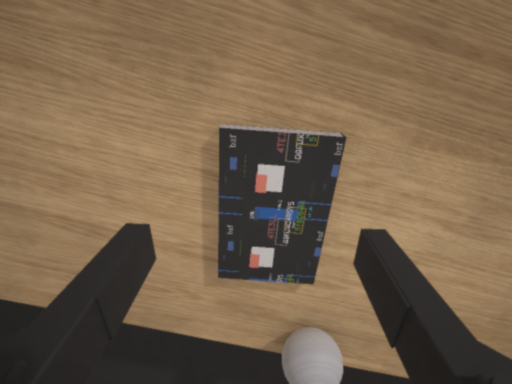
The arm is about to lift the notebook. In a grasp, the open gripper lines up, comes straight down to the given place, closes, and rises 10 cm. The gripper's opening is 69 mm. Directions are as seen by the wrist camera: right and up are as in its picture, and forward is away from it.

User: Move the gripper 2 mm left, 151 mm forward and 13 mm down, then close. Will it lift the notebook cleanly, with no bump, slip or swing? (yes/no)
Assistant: no

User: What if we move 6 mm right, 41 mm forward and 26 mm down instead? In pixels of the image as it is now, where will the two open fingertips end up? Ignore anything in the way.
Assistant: (197, 279) and (337, 283)

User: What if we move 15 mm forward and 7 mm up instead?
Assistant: (167, 218) and (342, 222)

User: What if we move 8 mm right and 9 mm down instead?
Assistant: (175, 268) and (378, 273)
